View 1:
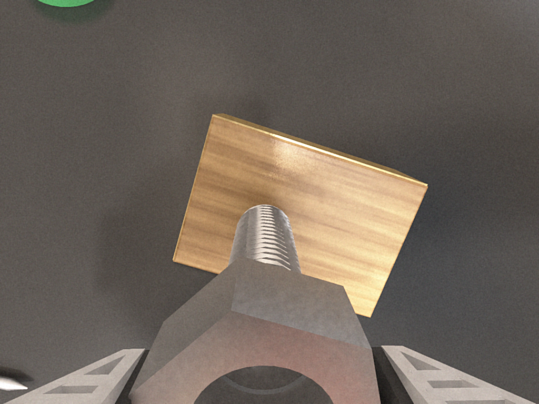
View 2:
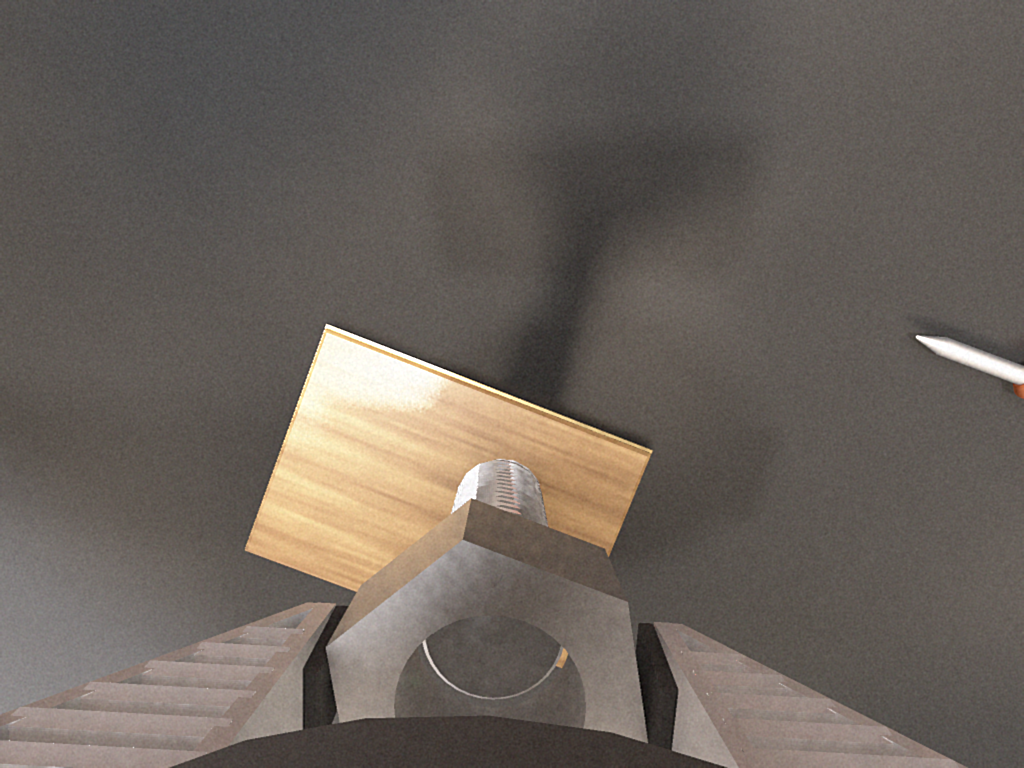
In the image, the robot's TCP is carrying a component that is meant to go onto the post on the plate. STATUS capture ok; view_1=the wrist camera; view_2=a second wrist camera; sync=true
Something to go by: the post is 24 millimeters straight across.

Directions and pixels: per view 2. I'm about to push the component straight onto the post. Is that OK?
Yes. It's lined up and straight, so guide it straight on.
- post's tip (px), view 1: (263, 348)
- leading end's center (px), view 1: (263, 347)
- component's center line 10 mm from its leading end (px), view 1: (263, 382)
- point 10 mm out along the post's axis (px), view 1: (263, 382)
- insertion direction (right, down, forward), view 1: [-0.01, -0.25, 0.97]
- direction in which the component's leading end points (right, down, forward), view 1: [-0.01, -0.25, 0.97]
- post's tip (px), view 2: (493, 632)
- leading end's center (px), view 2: (493, 633)
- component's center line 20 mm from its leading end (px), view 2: (490, 706)
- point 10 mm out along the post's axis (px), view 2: (492, 664)
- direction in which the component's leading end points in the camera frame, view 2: [-0.01, -0.09, 1.00]
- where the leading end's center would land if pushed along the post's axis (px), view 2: (493, 633)
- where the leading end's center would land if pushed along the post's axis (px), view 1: (263, 347)
